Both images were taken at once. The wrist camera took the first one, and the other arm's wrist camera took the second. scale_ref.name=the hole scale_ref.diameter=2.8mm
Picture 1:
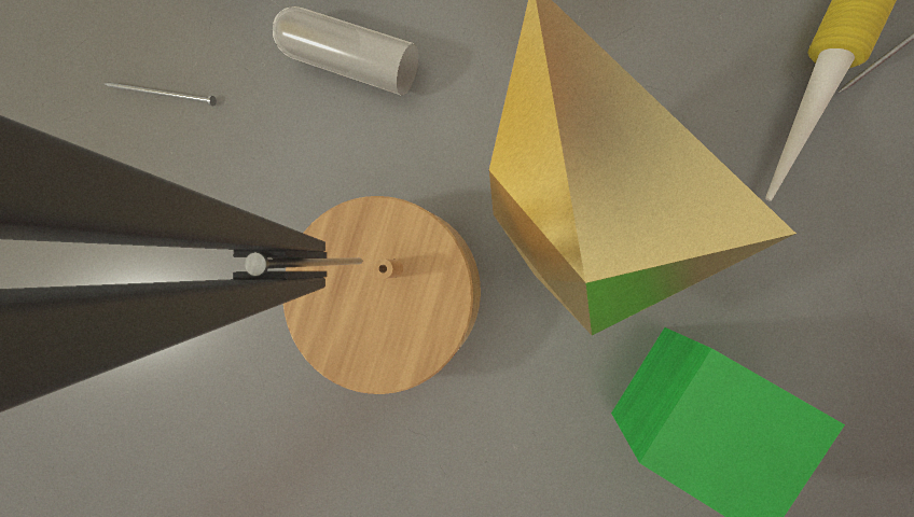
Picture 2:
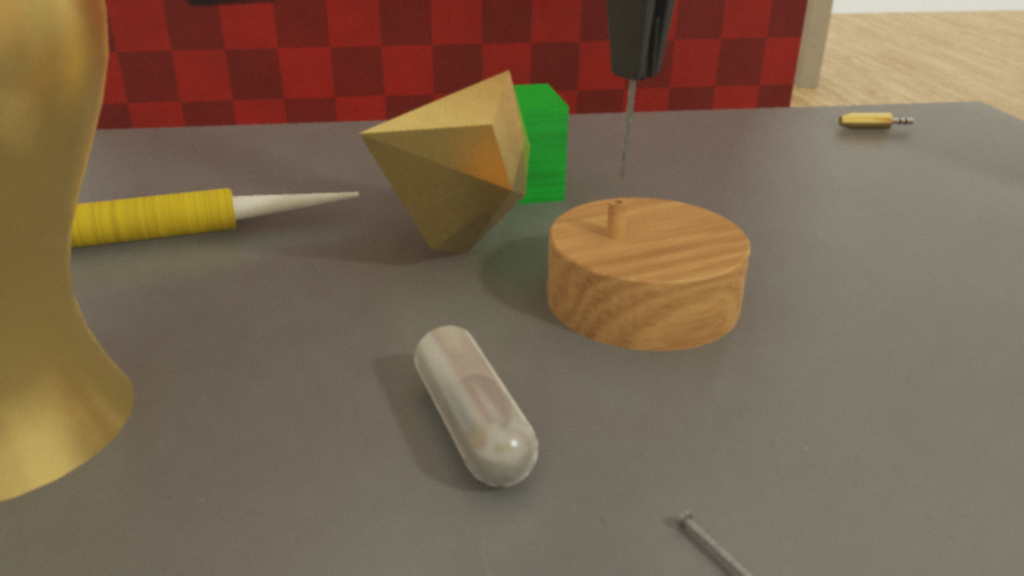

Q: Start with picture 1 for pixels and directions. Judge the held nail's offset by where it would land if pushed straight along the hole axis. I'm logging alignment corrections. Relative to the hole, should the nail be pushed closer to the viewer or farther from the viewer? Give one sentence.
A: It should be pushed closer to the viewer.
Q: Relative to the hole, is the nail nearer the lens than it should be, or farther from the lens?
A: Farther
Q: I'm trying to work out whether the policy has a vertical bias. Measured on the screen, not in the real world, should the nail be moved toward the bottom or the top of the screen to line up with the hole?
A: Bottom
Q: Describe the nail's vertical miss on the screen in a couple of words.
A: Too far up
